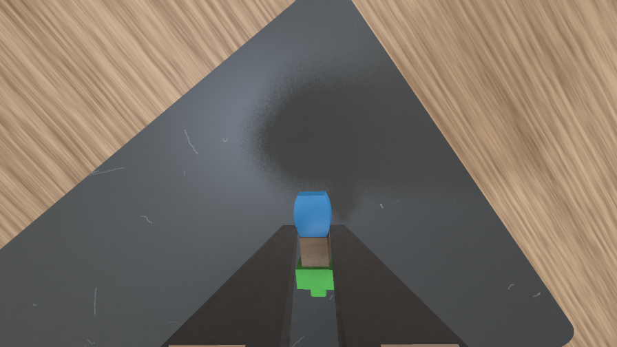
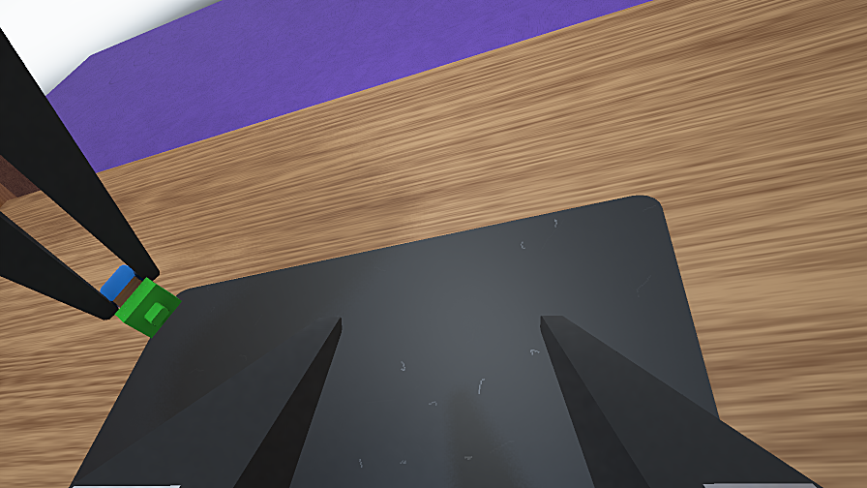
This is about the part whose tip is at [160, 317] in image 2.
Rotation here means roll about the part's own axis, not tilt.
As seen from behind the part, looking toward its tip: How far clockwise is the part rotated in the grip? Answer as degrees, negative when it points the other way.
8
